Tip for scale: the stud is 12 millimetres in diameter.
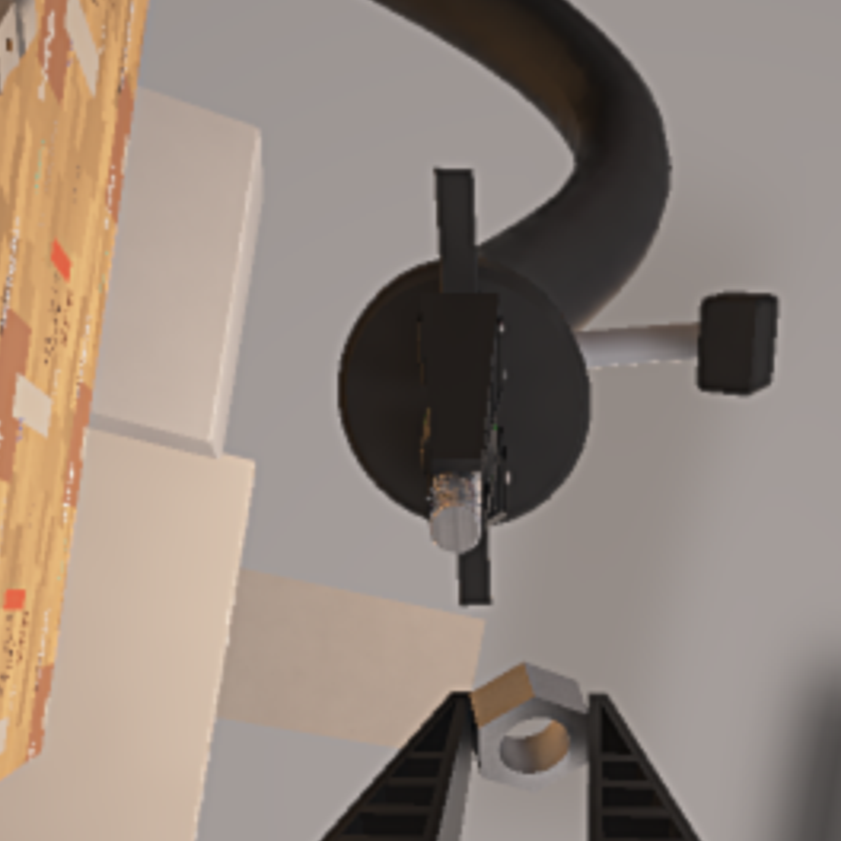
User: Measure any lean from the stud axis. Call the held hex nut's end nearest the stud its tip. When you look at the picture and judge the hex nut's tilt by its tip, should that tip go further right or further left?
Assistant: The tip should go further right.

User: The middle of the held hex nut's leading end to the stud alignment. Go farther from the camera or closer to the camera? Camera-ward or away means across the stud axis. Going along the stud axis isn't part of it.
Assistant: Closer

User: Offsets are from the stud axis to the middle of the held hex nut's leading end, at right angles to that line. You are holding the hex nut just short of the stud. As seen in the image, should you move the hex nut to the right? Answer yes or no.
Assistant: No

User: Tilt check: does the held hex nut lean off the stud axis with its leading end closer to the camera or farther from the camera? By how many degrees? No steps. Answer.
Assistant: Closer, 5 deg
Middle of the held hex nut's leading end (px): (523,710)
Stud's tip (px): (454,530)
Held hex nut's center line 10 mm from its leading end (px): (534,745)
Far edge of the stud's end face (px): (455,553)
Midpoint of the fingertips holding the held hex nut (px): (530,721)
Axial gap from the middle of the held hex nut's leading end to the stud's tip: 67.9 mm
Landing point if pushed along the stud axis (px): (514,550)
